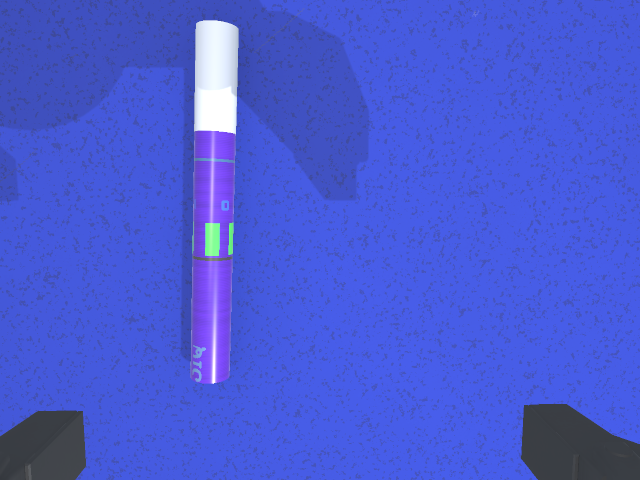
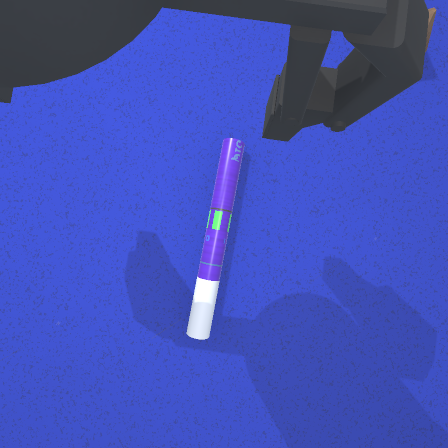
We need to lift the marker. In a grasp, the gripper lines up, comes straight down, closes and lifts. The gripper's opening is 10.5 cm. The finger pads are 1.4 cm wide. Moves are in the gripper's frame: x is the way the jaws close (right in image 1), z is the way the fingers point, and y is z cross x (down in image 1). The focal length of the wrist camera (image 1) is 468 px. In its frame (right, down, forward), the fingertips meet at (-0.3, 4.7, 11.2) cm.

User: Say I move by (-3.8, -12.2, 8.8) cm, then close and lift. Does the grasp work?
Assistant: Yes

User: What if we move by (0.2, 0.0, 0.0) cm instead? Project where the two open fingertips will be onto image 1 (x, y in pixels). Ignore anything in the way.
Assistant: (93, 438) and (530, 431)
